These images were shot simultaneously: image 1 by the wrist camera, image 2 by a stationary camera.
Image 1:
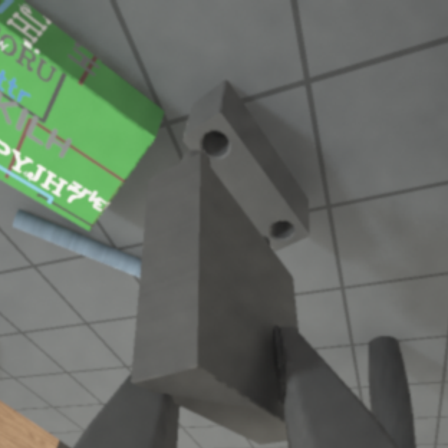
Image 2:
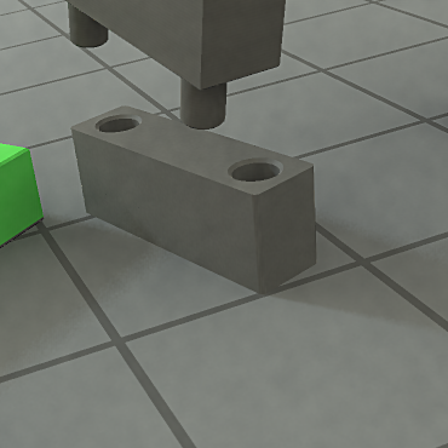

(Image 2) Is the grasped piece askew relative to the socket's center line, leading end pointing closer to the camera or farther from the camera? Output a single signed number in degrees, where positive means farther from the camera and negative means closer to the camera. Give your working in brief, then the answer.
If it were straight, the grasped piece would be seen about 72° from end-on
It's seen about 64° from end-on
Its tail end leans 72 - 64 = 8° closer to the camera, so its leading end points farther from the camera
Final answer: +8
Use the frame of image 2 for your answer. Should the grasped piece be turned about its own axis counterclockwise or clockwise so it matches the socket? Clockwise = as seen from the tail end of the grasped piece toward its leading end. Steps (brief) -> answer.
Across its leading end, its midline runs from (124, 82) to (158, 72)
Matched to the socket, that would run from (126, 83) to (156, 71)
So it's rolled about 7° clockwise
Final answer: Counterclockwise
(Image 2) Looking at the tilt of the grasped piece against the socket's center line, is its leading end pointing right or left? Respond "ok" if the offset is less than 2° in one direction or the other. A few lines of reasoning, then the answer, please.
Leading end at (141, 77)
10 mm back along its center line: (141, 33)
If it were straight, that would be at (135, 31)
The difference has a component of 5.5 px right
At about 4.8 px/mm, that's 5.5 / 4.8 = 1.1 mm
Its tail end leans asin(1.1 / 10) = 6° that way, so its leading end points left
Final answer: Left
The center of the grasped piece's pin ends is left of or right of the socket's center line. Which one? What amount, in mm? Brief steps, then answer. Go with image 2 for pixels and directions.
Leading end at (141, 77), socket at (181, 144)
Gap along the axis ≈ 14.6 mm
Pushed straight in, it lands at (150, 140)
Its miss has a component of 30.6 px left
Scale that way ≈ 4.53 px/mm
Offset = 30.6 / 4.53 = 6.8 mm
Final answer: 6.8 mm left
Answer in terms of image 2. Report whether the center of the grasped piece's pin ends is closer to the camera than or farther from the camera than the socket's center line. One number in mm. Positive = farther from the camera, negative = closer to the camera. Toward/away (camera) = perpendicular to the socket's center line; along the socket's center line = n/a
+4.4
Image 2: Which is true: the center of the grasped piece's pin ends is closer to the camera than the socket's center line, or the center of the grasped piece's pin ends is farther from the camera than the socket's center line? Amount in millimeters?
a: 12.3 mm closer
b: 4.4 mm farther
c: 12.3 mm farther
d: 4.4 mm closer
b
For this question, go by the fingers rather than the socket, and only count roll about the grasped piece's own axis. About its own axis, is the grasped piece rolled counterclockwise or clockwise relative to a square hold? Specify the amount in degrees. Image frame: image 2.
28° counterclockwise
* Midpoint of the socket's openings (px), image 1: (251, 191)
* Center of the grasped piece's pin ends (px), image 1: (230, 205)
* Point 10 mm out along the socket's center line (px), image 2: (176, 100)
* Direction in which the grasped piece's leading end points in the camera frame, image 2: [0.01, 0.78, 0.63]
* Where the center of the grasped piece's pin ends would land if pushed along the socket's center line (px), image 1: (234, 180)
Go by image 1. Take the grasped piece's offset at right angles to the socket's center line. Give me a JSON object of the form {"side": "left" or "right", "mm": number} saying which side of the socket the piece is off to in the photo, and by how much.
{"side": "left", "mm": 7.0}
